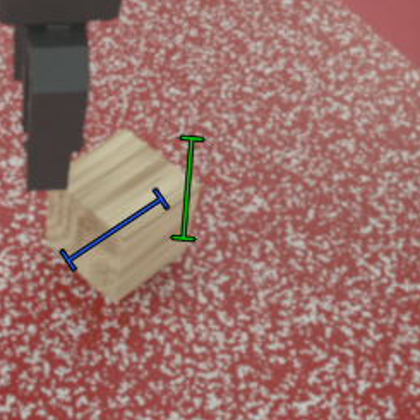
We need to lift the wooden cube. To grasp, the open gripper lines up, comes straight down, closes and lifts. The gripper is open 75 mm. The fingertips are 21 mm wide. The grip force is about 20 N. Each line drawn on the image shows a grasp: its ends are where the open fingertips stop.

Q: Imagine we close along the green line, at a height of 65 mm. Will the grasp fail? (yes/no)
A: yes
